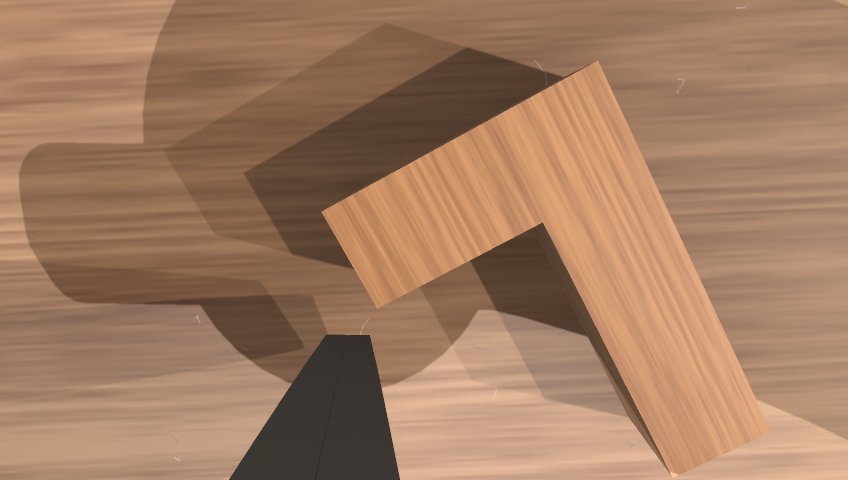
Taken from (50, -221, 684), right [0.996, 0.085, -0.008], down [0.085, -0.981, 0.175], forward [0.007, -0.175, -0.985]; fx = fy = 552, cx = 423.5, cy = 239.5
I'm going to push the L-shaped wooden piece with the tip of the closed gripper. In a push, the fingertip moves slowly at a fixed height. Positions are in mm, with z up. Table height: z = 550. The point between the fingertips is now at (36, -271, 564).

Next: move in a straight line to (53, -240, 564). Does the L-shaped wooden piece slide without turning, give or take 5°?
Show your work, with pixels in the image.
The push goes from (351, 357) to (435, 229).
In the image, it goes mostly up.
The center of mass is at (560, 250).
The push's line passes left of the center of mass.
Pushing up, left of the center of mass, turns it clockwise.
Answer: No.

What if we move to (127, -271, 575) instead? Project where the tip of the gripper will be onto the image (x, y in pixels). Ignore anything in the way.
(775, 413)

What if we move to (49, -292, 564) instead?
(398, 443)
